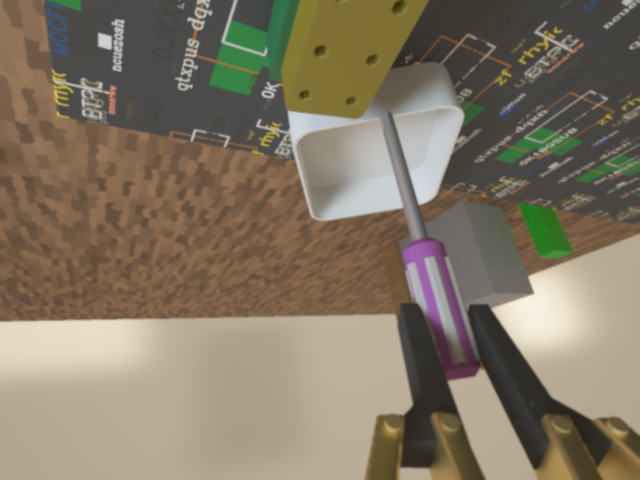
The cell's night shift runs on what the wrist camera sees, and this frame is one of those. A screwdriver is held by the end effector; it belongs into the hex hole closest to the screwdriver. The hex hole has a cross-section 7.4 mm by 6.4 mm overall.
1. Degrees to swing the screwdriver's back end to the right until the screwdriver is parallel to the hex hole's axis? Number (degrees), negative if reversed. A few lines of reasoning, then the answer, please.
Leading end at [385, 115]
50 mm back along its center line: [409, 199]
If it were straight, that would be at [408, 199]
The difference has a component of 0.8 px to the right
At about 2.26 px/mm, that's 0.8 / 2.26 = 0.4 mm
Its back end leans asin(0.4 / 50) = 0° that way
Final answer: 0
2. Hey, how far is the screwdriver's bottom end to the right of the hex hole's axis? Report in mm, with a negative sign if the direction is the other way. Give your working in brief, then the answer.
Leading end at [385, 115], hex hole at [372, 60]
Gap along the axis ≈ 38.3 mm
Pushed straight in, it lands at [371, 62]
Its miss has a component of 2.2 px to the left
Scale that way ≈ 1.87 px/mm
Offset = 2.2 / 1.87 = 1.2 mm
Final answer: -1.2
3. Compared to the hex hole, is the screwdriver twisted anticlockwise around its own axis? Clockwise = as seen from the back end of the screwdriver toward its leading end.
yes
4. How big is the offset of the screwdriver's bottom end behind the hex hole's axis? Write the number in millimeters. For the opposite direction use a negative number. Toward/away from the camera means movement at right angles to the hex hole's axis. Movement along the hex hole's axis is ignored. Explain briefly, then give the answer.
Leading end at [385, 115], hex hole at [372, 60]
Gap along the axis ≈ 38.3 mm
Pushed straight in, it lands at [371, 62]
Its miss has a component of 0.7 px away from the viewer
Scale that way ≈ 1.4 px/mm
Offset = 0.7 / 1.4 = 0.5 mm
Final answer: +0.5
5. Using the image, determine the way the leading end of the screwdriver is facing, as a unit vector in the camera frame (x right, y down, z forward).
[-0.14, -0.89, 0.43]
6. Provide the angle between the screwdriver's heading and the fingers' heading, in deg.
37
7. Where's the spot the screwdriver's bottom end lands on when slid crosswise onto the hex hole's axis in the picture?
[387, 113]
